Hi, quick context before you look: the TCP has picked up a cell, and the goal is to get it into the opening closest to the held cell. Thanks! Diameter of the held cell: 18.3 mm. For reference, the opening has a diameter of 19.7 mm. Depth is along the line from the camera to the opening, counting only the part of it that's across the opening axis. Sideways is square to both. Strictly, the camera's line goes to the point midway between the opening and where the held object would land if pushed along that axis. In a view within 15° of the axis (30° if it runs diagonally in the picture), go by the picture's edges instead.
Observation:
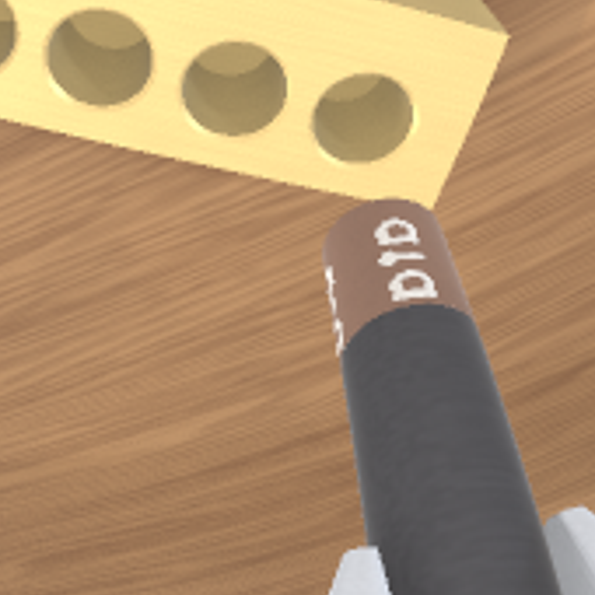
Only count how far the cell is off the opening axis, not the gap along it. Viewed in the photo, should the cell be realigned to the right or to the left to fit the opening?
Right
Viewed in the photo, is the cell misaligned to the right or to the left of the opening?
Left
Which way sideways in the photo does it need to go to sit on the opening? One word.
right
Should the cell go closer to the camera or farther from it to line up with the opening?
Farther
